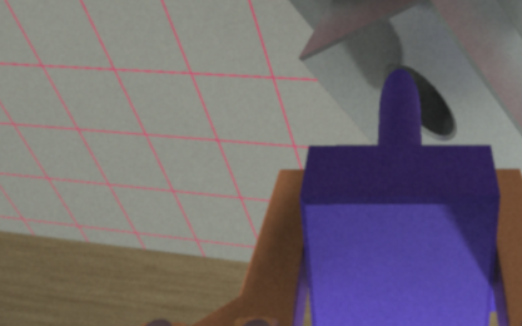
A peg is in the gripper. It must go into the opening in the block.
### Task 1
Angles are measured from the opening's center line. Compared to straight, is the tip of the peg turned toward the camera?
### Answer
No

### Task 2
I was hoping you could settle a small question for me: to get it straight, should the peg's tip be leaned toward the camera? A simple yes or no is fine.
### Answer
Yes

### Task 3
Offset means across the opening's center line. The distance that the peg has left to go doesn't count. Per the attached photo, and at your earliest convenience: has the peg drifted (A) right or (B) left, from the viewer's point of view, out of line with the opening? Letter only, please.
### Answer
B

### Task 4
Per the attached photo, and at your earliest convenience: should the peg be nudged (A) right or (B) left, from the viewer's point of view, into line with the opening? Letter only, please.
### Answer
A

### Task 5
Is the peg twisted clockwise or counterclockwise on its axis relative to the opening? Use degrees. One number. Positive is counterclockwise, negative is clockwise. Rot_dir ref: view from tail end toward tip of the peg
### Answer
-35

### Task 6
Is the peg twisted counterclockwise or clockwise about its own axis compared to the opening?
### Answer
clockwise

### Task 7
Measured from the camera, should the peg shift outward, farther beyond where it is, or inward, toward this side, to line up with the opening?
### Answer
Outward

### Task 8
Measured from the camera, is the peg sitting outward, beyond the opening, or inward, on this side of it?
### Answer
Inward

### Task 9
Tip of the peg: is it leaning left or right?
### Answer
Left.

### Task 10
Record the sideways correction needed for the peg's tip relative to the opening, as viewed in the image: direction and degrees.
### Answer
Right, 11°

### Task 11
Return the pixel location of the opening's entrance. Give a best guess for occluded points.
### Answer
(420, 103)

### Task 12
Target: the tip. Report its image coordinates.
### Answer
(399, 113)

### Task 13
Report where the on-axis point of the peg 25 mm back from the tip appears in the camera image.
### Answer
(399, 171)

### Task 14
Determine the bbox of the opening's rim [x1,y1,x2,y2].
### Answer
[387, 66, 453, 138]

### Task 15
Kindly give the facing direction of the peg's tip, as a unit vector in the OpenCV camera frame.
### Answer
[0.00, -0.56, 0.83]

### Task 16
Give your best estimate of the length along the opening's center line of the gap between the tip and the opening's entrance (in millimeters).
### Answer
11.5

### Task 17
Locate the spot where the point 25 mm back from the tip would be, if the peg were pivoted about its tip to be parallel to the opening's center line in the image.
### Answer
(371, 185)

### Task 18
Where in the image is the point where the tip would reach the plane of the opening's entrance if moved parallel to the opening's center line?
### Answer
(410, 84)
